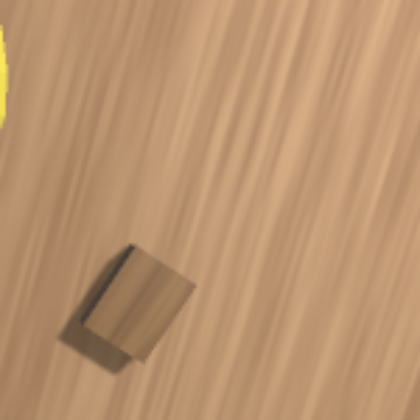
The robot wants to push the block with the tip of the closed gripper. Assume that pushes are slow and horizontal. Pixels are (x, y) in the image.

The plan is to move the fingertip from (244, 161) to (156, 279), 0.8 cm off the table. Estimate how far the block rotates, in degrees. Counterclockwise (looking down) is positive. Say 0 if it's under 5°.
0

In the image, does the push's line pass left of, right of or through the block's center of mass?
Through it

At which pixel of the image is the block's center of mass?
(136, 303)

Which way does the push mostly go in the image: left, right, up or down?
down
